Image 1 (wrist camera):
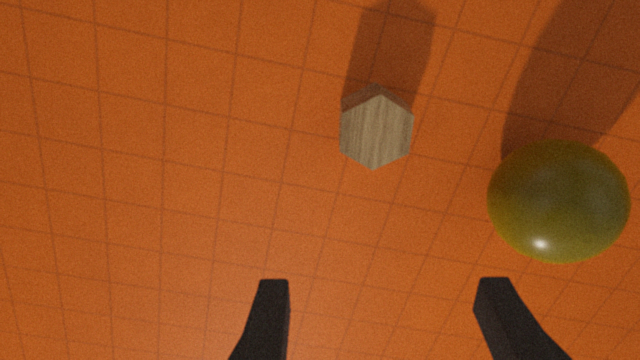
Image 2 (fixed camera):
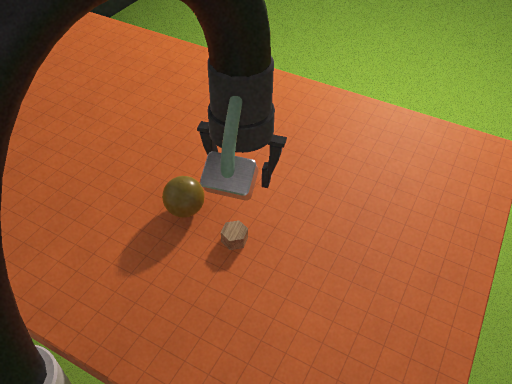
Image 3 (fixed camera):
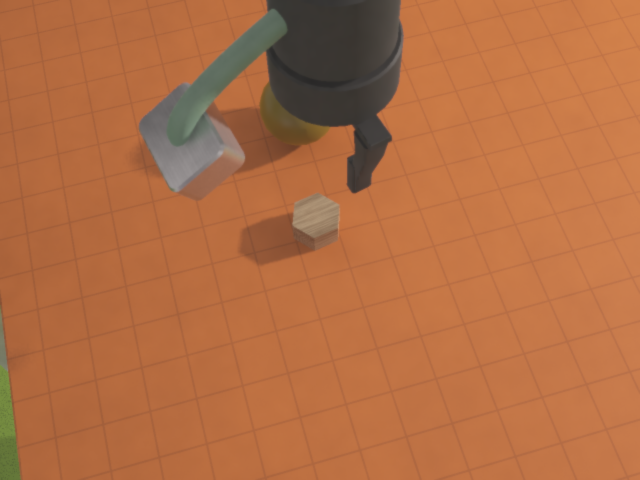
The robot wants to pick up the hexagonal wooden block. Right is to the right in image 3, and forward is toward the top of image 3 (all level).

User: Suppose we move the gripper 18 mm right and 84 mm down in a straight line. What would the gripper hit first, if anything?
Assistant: Nothing
